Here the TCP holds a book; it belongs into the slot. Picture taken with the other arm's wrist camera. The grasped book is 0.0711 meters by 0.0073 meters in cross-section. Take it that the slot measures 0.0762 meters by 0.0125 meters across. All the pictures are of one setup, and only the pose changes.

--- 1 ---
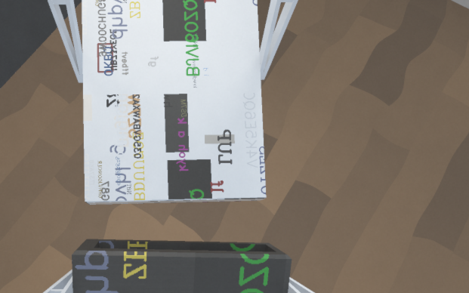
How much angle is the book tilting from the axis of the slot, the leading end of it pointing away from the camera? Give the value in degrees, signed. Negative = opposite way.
-14
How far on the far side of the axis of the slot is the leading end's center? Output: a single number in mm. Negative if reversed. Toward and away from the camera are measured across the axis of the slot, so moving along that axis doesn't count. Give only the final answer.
-6.2
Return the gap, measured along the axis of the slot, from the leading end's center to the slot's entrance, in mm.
20.0 mm

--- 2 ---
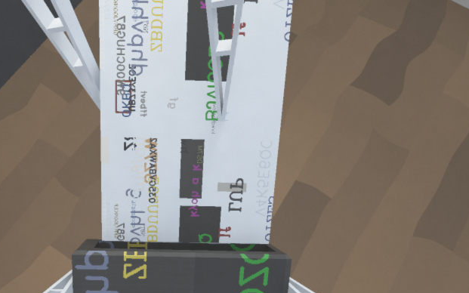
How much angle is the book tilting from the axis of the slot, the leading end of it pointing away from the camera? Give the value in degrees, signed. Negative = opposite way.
0
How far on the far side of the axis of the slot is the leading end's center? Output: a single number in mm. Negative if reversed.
0.9
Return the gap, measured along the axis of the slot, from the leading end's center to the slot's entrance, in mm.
2.1 mm

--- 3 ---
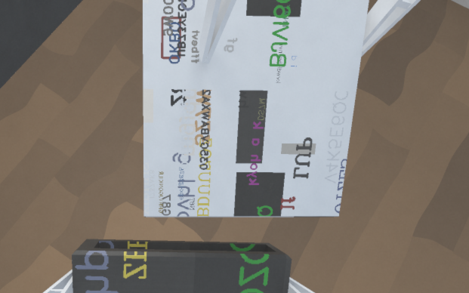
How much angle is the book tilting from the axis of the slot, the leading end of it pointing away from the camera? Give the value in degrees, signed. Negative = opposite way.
2
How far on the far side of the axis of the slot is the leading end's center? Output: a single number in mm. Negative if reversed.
-12.0
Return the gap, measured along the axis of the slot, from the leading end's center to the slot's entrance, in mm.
16.5 mm

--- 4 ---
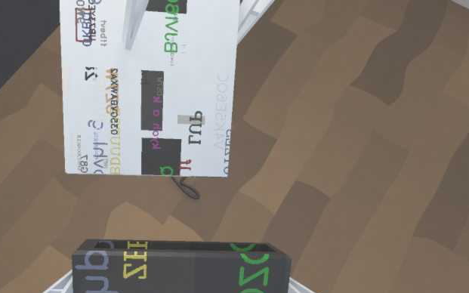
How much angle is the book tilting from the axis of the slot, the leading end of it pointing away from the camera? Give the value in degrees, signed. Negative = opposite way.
0
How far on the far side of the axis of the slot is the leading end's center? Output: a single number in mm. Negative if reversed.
9.9
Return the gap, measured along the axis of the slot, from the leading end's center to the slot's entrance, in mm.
29.7 mm

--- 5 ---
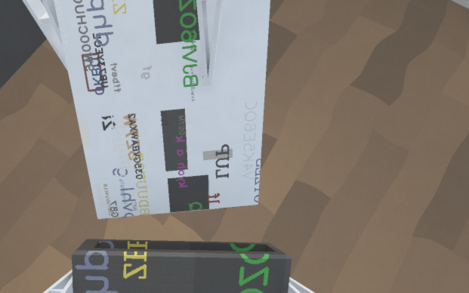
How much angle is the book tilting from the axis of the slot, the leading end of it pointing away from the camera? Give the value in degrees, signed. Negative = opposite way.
15
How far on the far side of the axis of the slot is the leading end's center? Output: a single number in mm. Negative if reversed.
8.0
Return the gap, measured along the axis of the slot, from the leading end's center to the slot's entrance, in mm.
14.9 mm

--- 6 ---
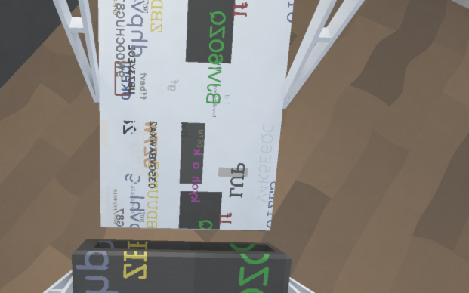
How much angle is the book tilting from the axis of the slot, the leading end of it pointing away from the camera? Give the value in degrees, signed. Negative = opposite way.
0
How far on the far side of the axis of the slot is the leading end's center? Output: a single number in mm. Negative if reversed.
0.0
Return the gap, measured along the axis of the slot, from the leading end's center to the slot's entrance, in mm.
8.2 mm
